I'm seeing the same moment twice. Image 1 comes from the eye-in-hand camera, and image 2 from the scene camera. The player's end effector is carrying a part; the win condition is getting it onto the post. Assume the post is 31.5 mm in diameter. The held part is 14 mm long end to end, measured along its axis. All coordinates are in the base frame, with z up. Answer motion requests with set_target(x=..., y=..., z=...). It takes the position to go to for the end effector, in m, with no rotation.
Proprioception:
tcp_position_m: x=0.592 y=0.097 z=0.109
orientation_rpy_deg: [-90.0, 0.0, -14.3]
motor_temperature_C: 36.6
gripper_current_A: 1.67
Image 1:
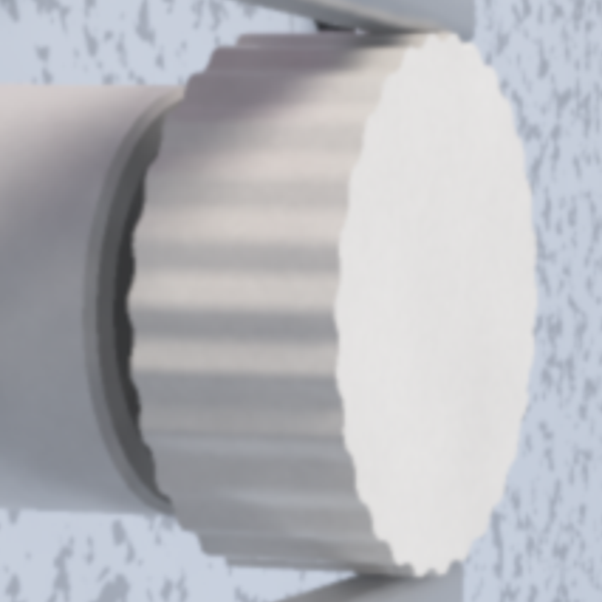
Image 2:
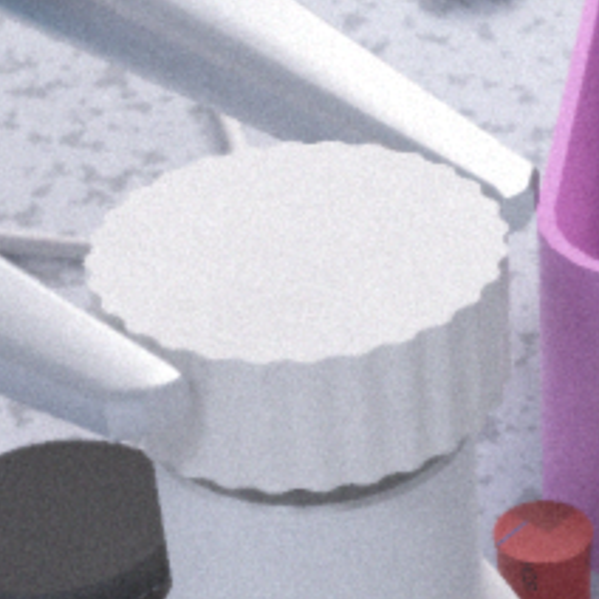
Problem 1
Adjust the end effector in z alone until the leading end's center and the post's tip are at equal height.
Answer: set_target(x=0.592, y=0.097, z=0.104)
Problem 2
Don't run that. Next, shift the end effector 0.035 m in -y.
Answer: set_target(x=0.592, y=0.062, z=0.109)
